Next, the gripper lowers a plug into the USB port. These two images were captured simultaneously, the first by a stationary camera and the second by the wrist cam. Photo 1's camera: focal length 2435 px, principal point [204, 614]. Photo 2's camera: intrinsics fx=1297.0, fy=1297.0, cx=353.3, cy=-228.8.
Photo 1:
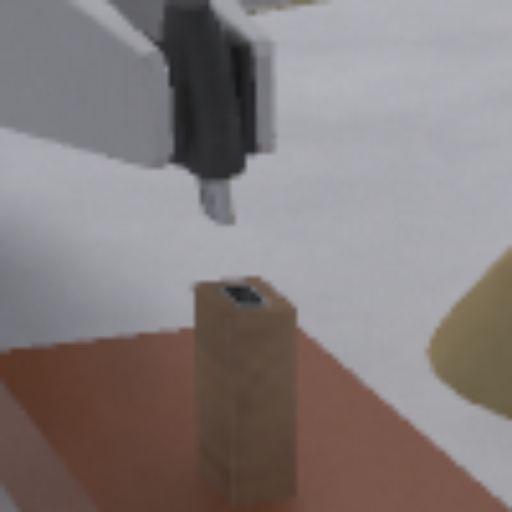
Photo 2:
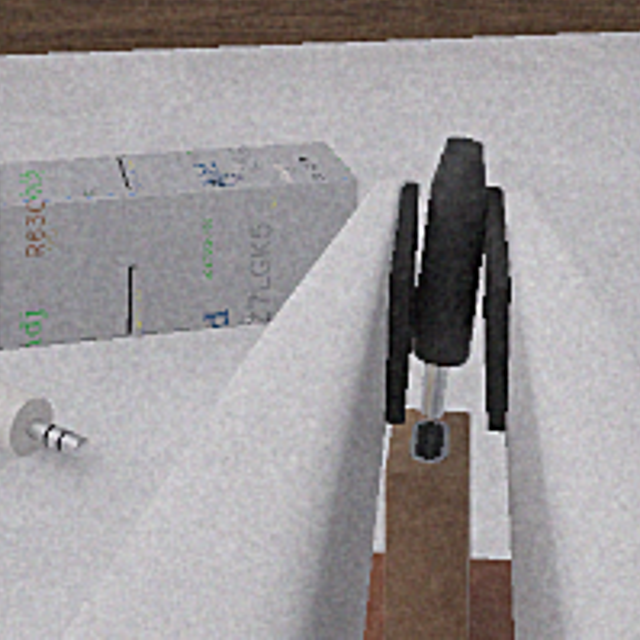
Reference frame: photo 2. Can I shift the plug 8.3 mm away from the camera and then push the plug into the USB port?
Not yet. Tilt the plug's rear end 7° left, pivoting on its bottom. Then make that move, and push it straight in.

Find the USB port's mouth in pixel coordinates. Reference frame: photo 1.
[244, 295]

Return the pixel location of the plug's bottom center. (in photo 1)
[218, 217]

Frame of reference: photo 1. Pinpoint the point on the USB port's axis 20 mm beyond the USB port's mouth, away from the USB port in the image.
[241, 146]

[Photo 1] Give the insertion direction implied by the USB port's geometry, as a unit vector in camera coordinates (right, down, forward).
[0.02, 0.91, 0.42]

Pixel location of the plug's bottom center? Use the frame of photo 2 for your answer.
[432, 402]

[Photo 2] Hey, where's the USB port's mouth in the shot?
[429, 440]

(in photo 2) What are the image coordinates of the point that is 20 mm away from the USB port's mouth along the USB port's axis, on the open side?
[430, 273]

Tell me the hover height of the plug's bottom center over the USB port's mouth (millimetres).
8.5 mm

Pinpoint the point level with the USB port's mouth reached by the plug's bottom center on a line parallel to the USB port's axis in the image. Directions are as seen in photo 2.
[431, 477]

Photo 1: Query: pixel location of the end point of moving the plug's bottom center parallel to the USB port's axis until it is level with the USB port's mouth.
[219, 278]
